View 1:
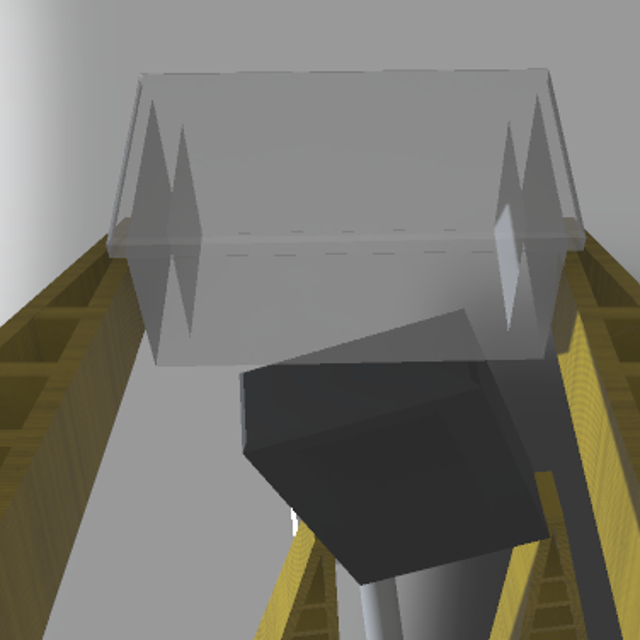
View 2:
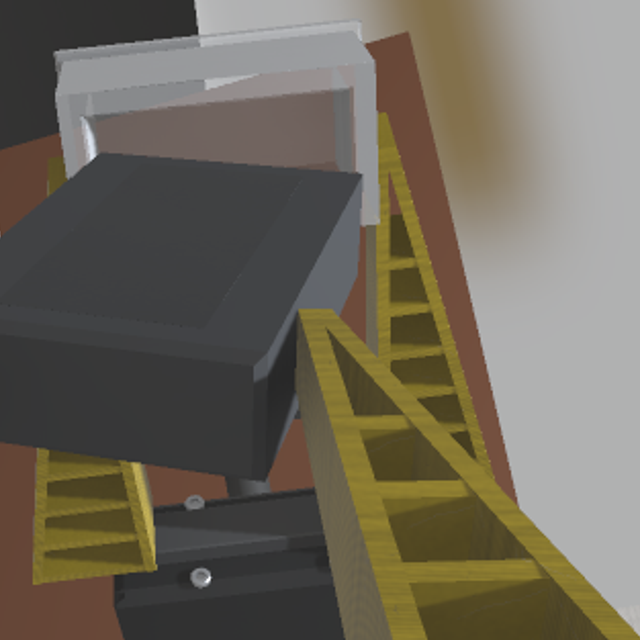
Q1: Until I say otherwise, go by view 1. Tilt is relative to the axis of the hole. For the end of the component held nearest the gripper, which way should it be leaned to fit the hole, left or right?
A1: left

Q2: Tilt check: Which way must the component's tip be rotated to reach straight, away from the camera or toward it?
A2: The tip must be rotated 2° away from the camera.

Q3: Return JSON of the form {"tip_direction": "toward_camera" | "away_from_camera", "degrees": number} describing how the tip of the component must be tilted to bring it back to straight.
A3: {"tip_direction": "away_from_camera", "degrees": 2}
